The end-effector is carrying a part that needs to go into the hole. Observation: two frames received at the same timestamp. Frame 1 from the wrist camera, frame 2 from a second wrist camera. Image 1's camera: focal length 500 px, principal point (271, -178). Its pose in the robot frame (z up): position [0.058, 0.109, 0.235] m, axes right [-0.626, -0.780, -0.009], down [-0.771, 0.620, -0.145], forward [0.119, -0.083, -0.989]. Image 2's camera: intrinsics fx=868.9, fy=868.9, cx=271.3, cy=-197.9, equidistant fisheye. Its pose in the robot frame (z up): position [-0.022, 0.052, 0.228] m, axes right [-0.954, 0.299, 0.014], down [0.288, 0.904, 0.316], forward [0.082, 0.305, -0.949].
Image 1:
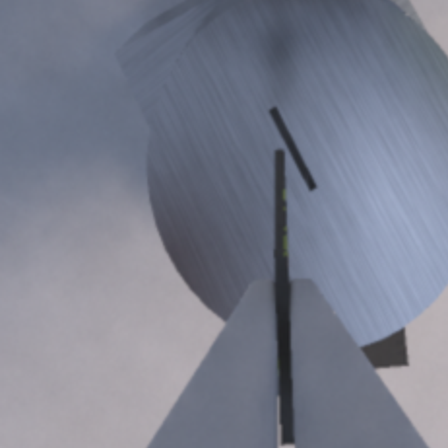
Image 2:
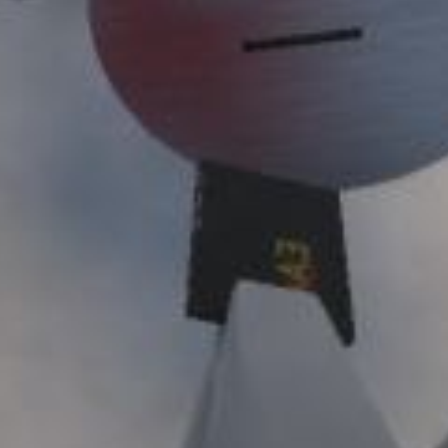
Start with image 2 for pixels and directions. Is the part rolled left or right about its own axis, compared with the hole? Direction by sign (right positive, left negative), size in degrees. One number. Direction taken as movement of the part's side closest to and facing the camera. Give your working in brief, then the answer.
Across its leading end, its midline runs from (198, 161) to (336, 194)
Matched to the hole, that would run from (196, 185) to (341, 170)
So it's rolled about 27° right
Answer: 27

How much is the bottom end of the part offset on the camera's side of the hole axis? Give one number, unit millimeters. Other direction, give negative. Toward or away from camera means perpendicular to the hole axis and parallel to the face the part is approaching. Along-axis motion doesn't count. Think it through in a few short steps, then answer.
Image 2: leading end at (268, 178), hole at (302, 40)
Image 1: leading end at (281, 211), hole at (292, 148)
Let g be the gap along the axis, d the offset away from image 2's camera, and s the offset to the right in image 2
s ≈ -7.2 mm
In image 2 it looks 22.8 mm out along the axis: 0.56 g + 0.83 d + 0.03 s = 22.8
In image 1 it looks -3.1 mm across the axis (right is positive): -0.94 d + 0.35 s = -3.1
Solving: g = 40.2 mm, d = 0.6 mm
Answer: -0.6

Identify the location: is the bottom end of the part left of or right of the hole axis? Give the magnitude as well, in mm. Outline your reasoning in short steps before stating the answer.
Leading end at (268, 178), hole at (302, 40)
Gap along the axis ≈ 40.0 mm
Pushed straight in, it lands at (266, 44)
Its miss has a component of 35.5 px left
Scale that way ≈ 4.94 px/mm
Offset = 35.5 / 4.94 = 7.2 mm
Answer: 7.2 mm left
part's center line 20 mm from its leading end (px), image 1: (283, 285)
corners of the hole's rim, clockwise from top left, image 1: (268, 110), (275, 105), (317, 187), (309, 192)
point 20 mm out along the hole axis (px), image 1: (295, 189)
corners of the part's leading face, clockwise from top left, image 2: (200, 157), (339, 190), (334, 198), (196, 165)
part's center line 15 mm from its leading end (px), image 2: (270, 244)
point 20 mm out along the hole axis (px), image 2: (306, 100)
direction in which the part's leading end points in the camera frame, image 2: [-0.01, -0.32, 0.95]
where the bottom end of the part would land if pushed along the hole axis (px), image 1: (280, 124)

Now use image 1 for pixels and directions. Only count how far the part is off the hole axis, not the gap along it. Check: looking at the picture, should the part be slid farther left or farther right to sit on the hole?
Farther right
